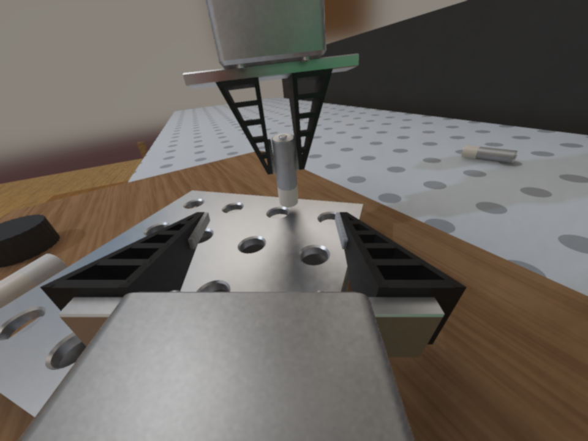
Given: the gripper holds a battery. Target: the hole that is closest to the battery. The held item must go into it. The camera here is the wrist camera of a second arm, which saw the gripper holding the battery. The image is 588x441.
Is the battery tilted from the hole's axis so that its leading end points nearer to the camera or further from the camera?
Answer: Further

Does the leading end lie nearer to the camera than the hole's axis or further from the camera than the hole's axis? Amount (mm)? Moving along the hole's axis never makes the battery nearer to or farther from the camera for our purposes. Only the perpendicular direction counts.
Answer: 5.0 mm further

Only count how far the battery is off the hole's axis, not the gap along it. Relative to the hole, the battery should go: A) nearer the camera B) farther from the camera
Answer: A

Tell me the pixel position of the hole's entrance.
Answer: (277, 212)

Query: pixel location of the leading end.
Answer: (288, 201)

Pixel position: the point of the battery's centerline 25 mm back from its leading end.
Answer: (286, 173)

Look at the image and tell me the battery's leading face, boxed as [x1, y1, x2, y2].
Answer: [279, 196, 298, 207]

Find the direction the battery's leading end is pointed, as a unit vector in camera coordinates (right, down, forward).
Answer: [0.06, 0.74, 0.67]

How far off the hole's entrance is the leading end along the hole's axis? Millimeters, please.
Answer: 5.0 mm

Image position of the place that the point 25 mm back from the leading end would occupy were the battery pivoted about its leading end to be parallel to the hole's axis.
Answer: (284, 170)

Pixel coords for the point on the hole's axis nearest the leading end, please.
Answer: (276, 206)
